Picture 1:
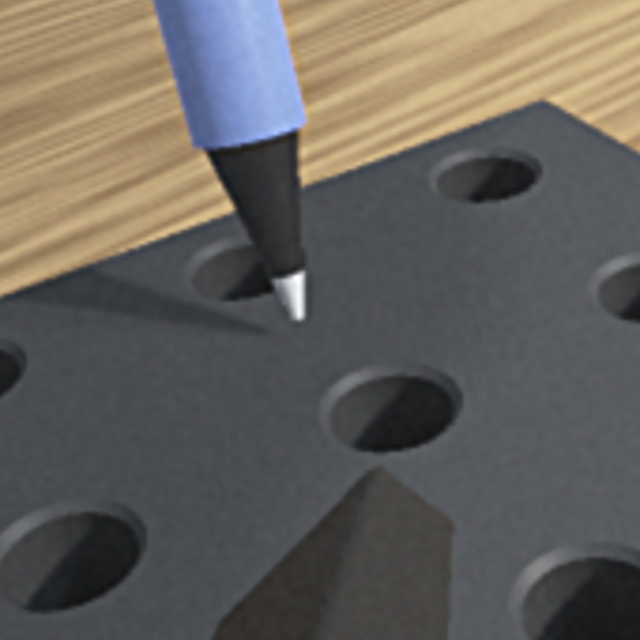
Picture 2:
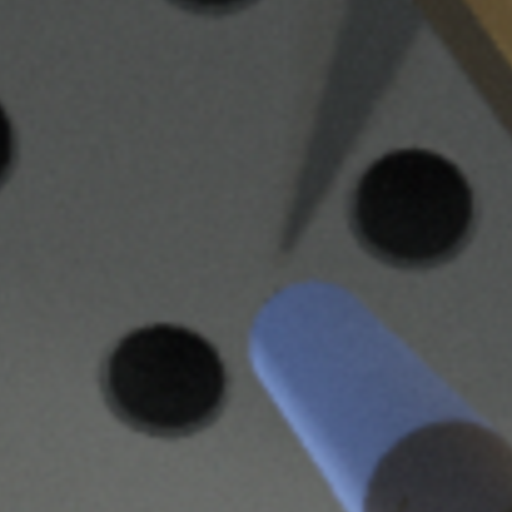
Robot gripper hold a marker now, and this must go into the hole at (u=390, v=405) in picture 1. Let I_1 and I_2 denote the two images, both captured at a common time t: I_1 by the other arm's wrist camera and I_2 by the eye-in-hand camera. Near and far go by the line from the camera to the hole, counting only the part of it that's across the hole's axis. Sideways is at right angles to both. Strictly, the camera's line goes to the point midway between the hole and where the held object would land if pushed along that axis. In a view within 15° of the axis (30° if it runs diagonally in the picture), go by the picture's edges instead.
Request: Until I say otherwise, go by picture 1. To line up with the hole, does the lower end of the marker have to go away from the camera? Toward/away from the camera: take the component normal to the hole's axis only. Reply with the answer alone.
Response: no
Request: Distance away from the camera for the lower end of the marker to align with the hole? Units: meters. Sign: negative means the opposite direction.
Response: -0.0174
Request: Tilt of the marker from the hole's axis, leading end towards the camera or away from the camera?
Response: towards
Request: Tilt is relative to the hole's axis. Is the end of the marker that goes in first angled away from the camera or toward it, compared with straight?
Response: toward
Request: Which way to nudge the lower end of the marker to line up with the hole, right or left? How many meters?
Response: right, 0.0094 m
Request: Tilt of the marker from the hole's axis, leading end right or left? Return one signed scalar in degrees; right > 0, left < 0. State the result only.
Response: 4
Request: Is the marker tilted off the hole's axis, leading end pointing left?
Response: no
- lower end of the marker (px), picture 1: (297, 318)
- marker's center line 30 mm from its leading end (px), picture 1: (236, 82)
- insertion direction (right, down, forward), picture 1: [0.06, 0.78, 0.62]
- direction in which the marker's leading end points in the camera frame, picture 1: [0.19, 0.91, 0.37]
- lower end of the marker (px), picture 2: (273, 295)
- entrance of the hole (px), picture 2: (165, 380)
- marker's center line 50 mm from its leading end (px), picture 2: (367, 408)
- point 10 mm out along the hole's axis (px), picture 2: (152, 413)
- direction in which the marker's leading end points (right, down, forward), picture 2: [-0.36, -0.23, 0.90]
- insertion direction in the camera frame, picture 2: [-0.09, -0.38, 0.92]
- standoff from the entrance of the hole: 0.0030 m
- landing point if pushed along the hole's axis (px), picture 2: (275, 287)
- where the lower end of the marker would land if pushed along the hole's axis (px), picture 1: (301, 337)
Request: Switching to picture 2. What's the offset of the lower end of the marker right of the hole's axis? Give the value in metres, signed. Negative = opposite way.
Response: 0.0097
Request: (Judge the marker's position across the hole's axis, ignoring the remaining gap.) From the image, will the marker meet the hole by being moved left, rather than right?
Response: Yes
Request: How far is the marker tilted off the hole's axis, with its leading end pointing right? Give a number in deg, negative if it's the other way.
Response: -13
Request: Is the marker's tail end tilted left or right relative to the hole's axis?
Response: right
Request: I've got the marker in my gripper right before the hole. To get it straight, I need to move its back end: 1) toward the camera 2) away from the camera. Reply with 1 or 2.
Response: 2
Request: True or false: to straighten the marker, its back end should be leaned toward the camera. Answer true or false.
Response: false
